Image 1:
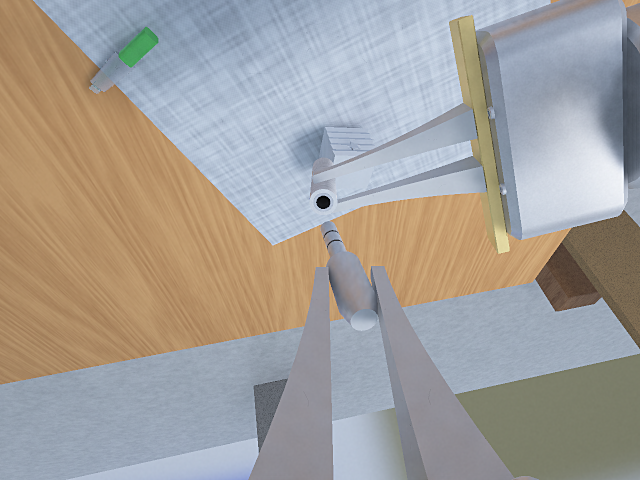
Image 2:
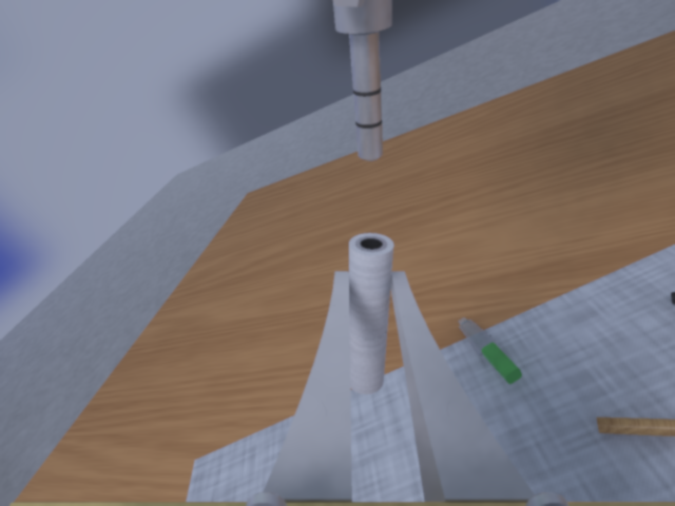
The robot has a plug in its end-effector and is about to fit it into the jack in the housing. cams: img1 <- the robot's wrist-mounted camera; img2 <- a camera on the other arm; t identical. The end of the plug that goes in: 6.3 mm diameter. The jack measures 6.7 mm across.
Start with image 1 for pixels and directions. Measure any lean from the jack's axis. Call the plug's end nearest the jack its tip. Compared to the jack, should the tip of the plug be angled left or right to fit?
Right.

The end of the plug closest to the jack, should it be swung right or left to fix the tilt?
It should be swung right.

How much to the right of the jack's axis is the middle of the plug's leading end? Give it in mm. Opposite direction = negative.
2

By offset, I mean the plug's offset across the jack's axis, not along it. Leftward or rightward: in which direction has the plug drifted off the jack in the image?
Rightward

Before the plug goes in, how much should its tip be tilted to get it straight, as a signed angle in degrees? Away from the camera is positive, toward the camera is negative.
+2°
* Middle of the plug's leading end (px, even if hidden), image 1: x=327, y=227
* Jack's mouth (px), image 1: x=323, y=202
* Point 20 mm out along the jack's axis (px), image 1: x=323, y=219
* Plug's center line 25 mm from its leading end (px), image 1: x=340, y=258
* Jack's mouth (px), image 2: x=371, y=243
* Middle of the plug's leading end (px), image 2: x=370, y=157
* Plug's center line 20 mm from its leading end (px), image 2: x=366, y=76
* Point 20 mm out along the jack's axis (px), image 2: x=374, y=178
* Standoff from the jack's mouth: 26 mm
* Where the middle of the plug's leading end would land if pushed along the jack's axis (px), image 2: x=367, y=246
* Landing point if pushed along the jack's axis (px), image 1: x=327, y=203

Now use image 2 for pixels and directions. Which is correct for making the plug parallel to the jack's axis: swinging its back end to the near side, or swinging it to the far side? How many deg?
Far side, 9°
